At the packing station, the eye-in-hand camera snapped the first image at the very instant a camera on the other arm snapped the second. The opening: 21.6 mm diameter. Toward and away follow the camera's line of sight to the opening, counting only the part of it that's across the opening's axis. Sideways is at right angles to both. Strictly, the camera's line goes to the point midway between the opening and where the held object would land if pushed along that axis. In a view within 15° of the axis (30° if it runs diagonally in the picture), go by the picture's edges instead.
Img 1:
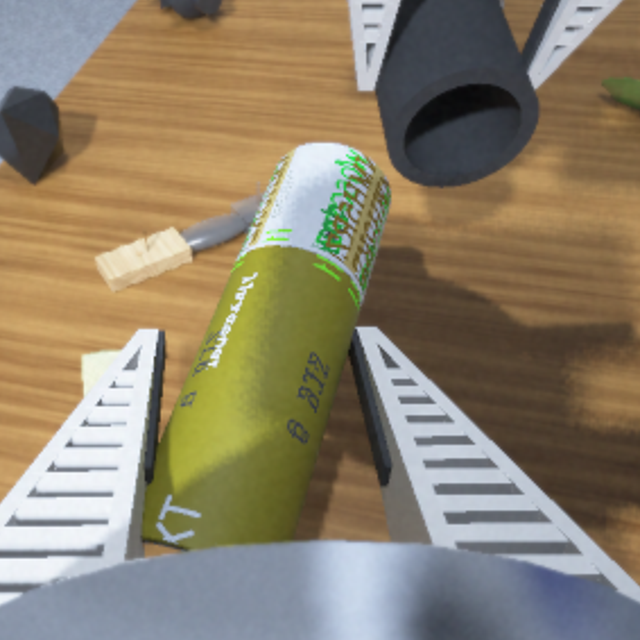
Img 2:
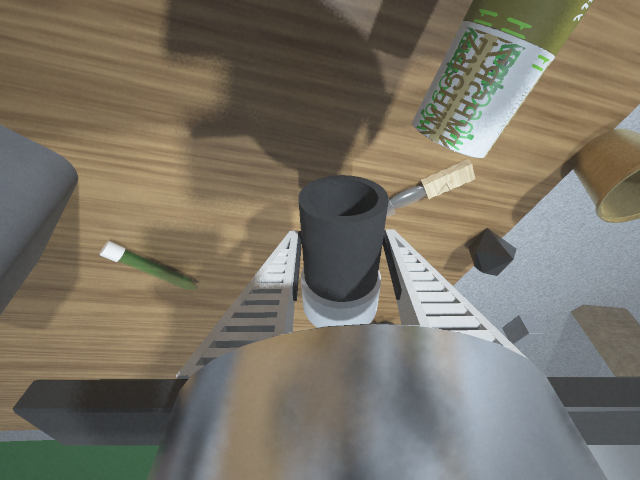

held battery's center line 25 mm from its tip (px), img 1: (292, 300)
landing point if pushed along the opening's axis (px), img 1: (322, 122)
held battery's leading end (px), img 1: (331, 191)

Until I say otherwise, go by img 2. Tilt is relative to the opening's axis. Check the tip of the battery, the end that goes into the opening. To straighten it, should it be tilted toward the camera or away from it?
Away from it
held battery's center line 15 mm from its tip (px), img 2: (483, 79)
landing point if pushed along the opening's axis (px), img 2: (432, 198)
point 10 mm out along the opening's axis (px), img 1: (471, 169)
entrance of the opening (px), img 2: (343, 196)
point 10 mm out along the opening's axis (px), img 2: (344, 166)

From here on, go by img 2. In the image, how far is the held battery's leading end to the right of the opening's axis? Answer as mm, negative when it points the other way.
27

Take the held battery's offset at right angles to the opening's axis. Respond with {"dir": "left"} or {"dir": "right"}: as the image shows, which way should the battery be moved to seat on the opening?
{"dir": "left"}
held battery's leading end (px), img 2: (447, 139)
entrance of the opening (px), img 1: (461, 133)
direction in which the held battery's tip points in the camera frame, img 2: [-0.31, 0.74, 0.59]

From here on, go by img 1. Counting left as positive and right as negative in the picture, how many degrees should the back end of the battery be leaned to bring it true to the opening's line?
-18°
